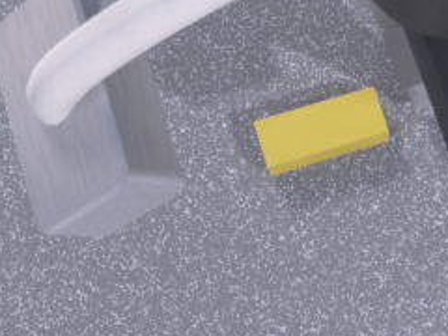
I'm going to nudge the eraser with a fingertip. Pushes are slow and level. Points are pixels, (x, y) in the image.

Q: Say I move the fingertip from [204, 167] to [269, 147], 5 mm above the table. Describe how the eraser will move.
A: It slides along with almost no turn.
